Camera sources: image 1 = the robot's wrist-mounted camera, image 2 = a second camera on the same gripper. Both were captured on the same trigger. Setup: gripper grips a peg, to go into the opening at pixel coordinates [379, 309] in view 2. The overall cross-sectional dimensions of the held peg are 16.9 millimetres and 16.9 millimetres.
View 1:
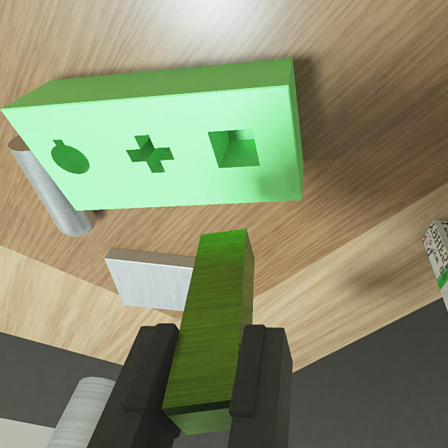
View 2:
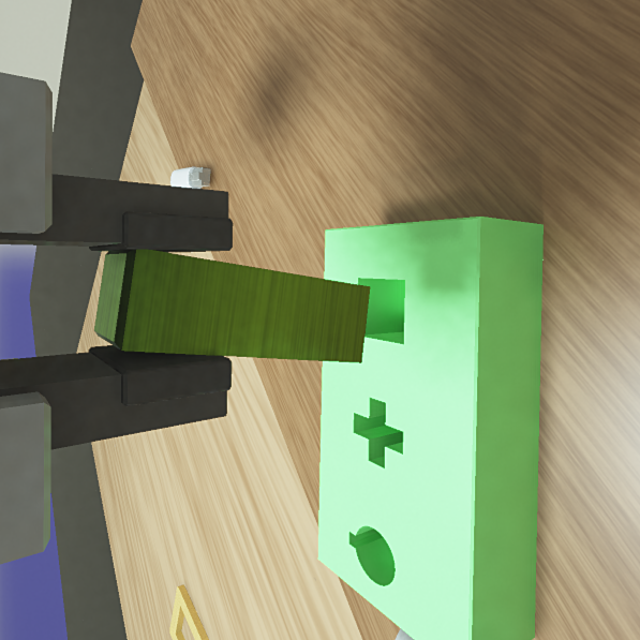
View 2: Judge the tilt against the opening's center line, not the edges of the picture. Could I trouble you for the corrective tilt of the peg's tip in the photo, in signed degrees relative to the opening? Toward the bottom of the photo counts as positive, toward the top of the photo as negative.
-7.1°
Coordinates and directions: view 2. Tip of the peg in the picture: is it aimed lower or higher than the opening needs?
lower
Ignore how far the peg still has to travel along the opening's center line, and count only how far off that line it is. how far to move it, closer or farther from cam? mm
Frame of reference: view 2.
farther, 20.4 mm
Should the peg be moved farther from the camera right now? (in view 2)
Yes
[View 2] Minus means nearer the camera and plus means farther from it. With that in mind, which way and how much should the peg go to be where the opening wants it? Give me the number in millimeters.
+20.4 mm
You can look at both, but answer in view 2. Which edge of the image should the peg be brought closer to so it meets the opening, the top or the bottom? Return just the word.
top
